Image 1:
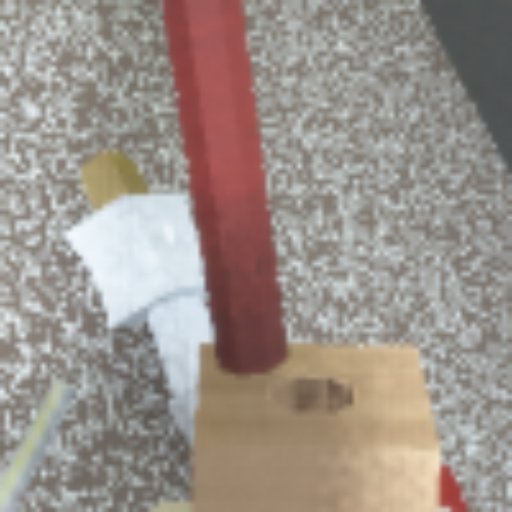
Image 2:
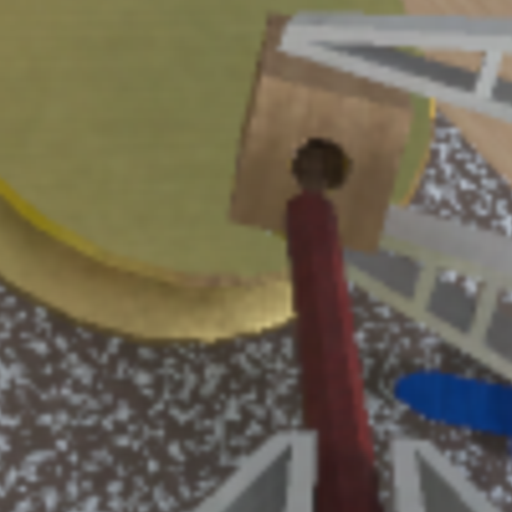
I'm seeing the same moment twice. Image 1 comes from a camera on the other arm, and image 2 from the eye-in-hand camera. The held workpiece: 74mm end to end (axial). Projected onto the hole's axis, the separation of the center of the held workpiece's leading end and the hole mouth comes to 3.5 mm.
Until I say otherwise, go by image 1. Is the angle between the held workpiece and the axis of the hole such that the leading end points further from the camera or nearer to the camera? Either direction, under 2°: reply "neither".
further
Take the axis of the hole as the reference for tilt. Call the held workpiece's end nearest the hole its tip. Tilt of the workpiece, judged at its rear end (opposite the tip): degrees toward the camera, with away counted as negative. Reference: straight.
5.6°
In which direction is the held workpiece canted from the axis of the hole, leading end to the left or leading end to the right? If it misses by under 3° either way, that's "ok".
right
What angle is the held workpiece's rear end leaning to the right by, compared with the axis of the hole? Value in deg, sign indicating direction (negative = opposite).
-8.1
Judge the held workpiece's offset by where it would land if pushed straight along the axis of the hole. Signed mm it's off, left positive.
5.6 mm
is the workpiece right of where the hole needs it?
no
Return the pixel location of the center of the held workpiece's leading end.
(252, 356)
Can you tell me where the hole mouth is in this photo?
(312, 392)
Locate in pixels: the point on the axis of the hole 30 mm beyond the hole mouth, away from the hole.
(324, 76)
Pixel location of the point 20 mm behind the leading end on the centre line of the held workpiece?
(223, 156)
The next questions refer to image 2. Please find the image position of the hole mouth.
(319, 167)
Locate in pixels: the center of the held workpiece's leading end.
(309, 212)
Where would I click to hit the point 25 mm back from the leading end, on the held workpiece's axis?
(321, 308)
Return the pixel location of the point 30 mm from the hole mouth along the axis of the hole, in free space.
(322, 239)
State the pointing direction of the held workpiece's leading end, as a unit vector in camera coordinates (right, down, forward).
[-0.07, -0.40, 0.91]
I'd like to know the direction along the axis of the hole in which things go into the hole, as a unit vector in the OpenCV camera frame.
[-0.01, -0.25, 0.97]
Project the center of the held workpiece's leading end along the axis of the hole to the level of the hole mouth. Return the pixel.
(309, 204)
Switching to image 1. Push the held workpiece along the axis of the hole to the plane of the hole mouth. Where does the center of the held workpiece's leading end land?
(251, 390)
